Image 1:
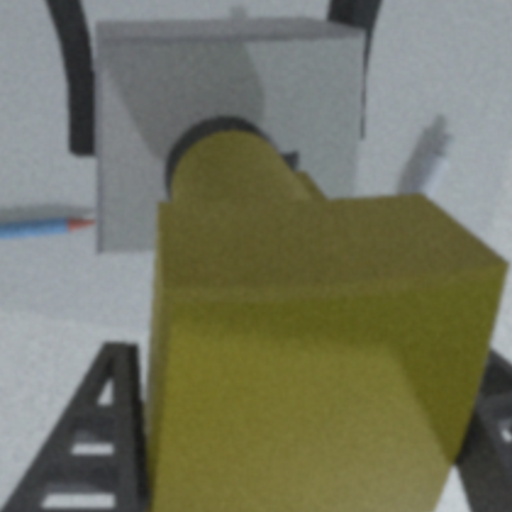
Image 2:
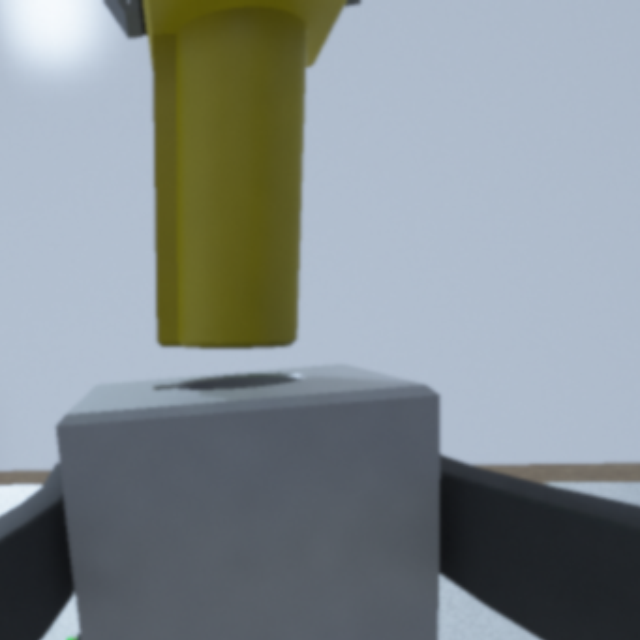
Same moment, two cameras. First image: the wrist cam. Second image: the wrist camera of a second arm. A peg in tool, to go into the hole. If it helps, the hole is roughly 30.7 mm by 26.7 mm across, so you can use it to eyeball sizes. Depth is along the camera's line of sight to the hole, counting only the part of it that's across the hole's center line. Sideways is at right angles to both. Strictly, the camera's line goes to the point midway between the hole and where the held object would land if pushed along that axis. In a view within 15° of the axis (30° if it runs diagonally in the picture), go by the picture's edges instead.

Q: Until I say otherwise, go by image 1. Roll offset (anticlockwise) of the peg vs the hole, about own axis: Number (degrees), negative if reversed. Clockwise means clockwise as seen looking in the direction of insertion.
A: -2
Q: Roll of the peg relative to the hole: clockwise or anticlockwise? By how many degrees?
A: 2 degrees clockwise
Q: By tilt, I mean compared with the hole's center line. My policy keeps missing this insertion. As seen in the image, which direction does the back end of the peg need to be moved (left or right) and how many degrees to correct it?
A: Right, 3 degrees
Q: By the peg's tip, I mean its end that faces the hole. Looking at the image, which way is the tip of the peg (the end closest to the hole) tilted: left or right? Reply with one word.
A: right
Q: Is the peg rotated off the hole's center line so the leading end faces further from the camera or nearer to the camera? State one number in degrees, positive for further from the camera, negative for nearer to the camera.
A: 2
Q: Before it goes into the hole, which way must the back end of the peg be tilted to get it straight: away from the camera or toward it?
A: The back end must be tilted 2° away from the camera.
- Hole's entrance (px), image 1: (223, 173)
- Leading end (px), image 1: (229, 184)
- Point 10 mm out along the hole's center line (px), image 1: (231, 188)
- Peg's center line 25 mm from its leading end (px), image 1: (246, 227)
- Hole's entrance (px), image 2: (238, 380)
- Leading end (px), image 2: (236, 345)
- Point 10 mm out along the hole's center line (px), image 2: (235, 332)
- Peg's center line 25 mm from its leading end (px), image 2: (237, 220)
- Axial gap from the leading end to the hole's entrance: 7.3 mm
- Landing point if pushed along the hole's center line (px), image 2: (238, 380)
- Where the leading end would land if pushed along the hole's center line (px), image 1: (222, 174)
